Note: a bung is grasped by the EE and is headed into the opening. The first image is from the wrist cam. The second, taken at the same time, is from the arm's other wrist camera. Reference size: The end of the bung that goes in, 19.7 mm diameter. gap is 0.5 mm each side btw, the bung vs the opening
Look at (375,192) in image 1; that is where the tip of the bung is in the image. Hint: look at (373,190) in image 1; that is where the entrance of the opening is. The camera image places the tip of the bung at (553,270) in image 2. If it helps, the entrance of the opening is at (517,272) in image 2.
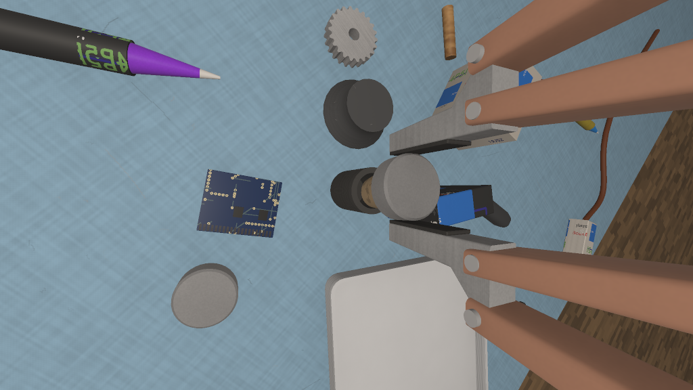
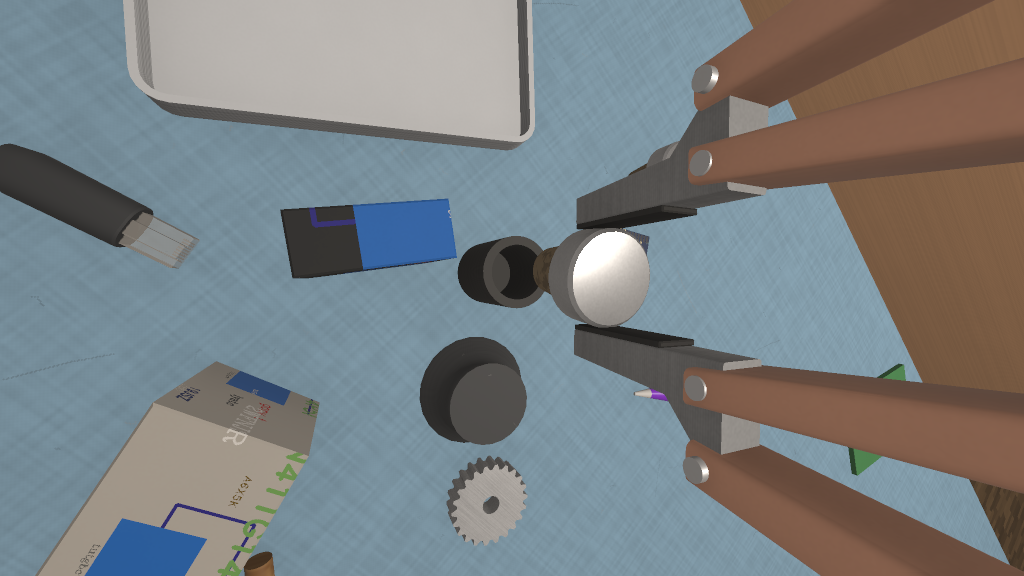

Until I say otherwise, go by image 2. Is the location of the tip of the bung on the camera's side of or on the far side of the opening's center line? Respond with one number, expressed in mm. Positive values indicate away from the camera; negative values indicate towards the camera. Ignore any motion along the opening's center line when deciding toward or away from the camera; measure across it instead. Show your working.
Image 2: leading end at (553,270), opening at (517,272)
Image 1: leading end at (375,192), opening at (373,190)
Let g be the gap along the axis, d the offset away from image 2's camera, and s the offset downward in image 2
s ≈ -0.2 mm
In image 2 it looks 12.5 mm out along the axis: 0.4 g + 0.92 d = 12.5
In image 1 it looks 1.1 mm out along the axis: 0.48 g - 0.88 d - 0.07 s = 1.1
Solving: g = 15.1 mm, d = 7.0 mm
Final answer: 7.0

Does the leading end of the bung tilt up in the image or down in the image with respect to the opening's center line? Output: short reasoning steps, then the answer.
Leading end at (553,270)
30 mm back along its center line: (605,278)
If it were straight, that would be at (605,268)
The difference has a component of 9.4 px down in the image
At about 3.58 px/mm, that's 9.4 / 3.58 = 2.6 mm
Its back end leans asin(2.6 / 30) = 5° that way, so its leading end points up in the image
Final answer: Up

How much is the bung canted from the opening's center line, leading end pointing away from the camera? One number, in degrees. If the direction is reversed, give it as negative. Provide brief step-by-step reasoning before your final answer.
If it were straight, the bung would be seen about 29° from end-on
It's seen about 29° from end-on
Its back end leans 29 - 29 = 0°
Final answer: 0
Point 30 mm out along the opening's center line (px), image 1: (403,191)
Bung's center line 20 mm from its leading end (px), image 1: (396,189)
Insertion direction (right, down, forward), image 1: [-0.40, -0.02, 0.92]
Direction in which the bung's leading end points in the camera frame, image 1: [-0.39, 0.06, 0.92]
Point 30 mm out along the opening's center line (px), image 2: (556,270)
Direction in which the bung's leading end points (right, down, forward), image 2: [-0.41, -0.11, 0.91]
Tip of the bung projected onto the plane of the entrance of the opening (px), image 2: (534,270)
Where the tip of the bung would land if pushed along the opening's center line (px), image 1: (362,191)

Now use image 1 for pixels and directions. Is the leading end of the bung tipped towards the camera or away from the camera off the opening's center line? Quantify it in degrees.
1° away
